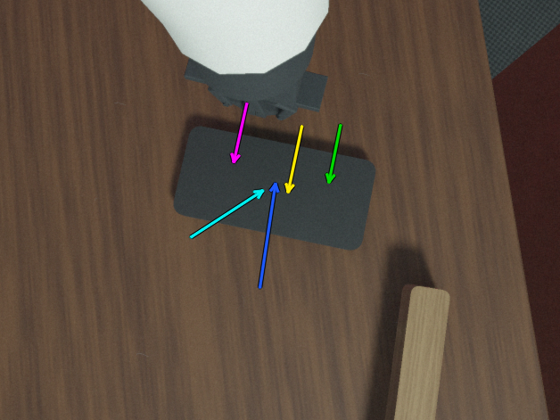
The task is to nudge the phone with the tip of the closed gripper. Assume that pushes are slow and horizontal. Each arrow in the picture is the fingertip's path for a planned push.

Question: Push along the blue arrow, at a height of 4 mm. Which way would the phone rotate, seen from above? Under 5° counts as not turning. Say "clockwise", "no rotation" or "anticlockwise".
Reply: no rotation
